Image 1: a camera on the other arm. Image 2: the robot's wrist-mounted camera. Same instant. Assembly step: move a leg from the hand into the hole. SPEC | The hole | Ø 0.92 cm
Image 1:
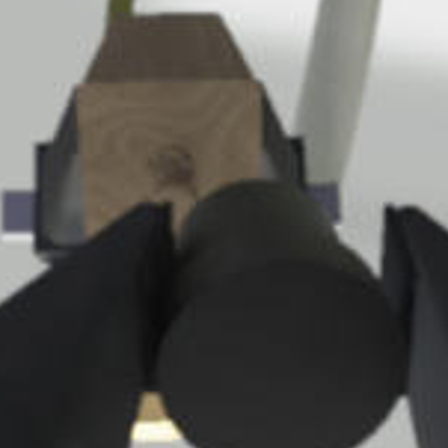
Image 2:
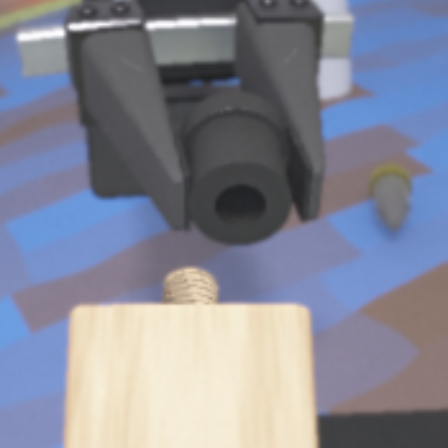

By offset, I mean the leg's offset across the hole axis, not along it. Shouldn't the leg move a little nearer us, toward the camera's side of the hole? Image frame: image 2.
No
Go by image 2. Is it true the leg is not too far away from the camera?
Yes
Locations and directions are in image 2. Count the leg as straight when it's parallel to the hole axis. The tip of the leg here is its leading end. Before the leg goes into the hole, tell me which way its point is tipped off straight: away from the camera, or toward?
Toward
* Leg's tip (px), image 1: (172, 213)
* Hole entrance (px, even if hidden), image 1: (256, 258)
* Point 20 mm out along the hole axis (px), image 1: (241, 194)
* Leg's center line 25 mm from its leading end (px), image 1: (169, 143)
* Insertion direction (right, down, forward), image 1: [0.11, 0.26, -0.96]
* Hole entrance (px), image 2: (240, 205)
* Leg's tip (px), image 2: (190, 286)
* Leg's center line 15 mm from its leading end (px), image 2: (190, 371)
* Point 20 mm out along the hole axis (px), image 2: (248, 280)
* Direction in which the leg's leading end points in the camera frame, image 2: [0.01, -0.82, 0.58]
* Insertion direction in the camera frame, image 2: [0.00, -0.75, 0.66]
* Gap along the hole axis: 27.4 mm
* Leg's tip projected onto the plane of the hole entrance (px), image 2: (188, 180)
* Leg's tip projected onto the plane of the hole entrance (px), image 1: (173, 304)
